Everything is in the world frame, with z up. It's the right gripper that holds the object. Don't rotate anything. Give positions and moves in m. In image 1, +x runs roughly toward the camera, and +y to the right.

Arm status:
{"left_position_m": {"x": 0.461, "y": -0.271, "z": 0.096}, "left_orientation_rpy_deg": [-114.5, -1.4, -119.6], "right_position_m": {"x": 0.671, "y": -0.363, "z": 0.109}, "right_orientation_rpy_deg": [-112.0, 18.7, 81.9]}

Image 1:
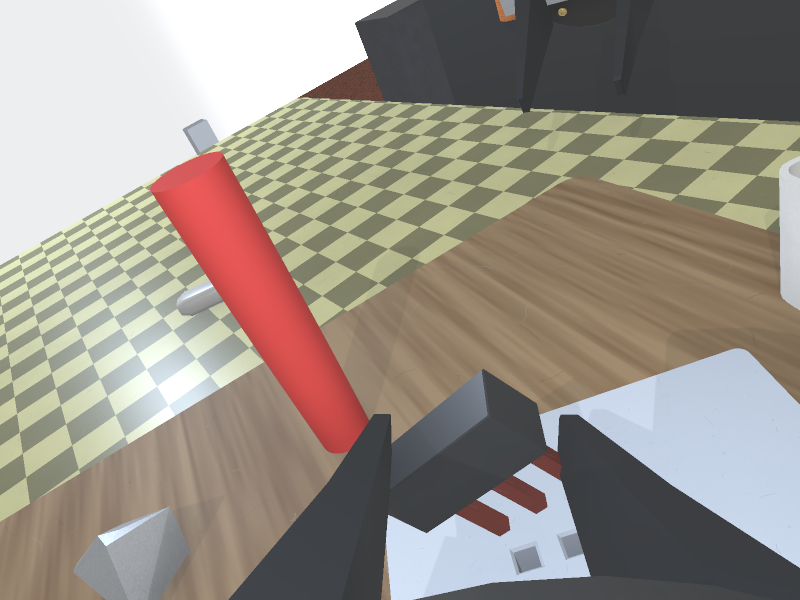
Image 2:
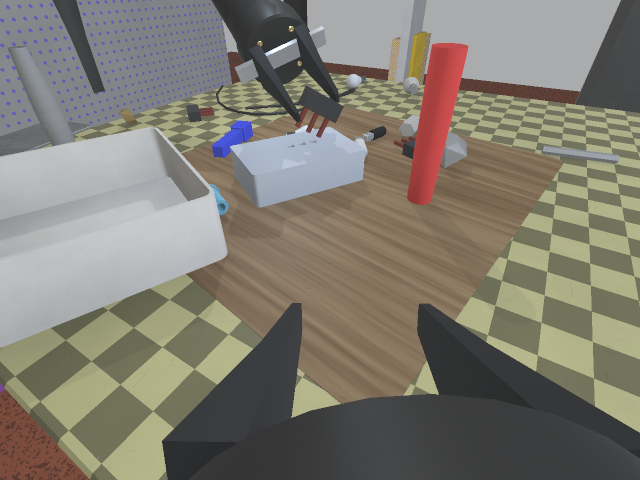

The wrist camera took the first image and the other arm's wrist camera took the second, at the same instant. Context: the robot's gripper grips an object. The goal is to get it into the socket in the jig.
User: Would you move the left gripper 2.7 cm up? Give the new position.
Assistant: {"x": 0.461, "y": -0.271, "z": 0.123}
